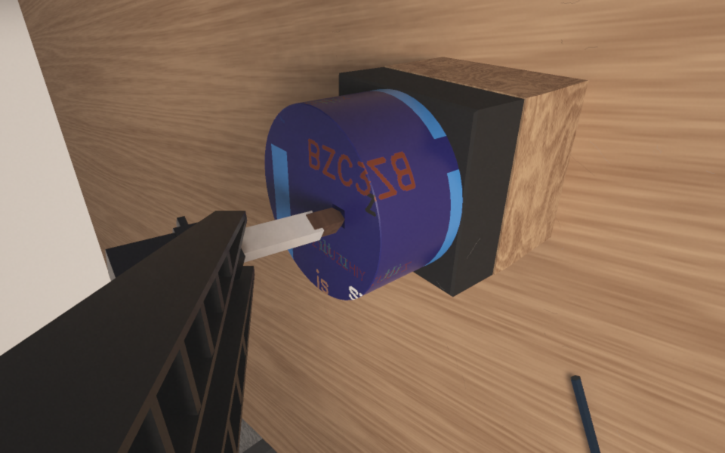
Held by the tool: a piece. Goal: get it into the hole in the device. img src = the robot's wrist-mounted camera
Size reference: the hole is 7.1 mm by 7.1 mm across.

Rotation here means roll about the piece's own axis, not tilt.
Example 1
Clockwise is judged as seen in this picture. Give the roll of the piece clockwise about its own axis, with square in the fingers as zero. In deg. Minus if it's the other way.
+27
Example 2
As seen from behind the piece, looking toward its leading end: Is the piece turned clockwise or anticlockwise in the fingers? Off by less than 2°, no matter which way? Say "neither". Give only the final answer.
clockwise
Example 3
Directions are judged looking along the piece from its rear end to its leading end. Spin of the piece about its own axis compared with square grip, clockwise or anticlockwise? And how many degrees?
27° clockwise
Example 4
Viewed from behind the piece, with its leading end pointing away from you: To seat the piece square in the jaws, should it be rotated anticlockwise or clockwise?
anticlockwise
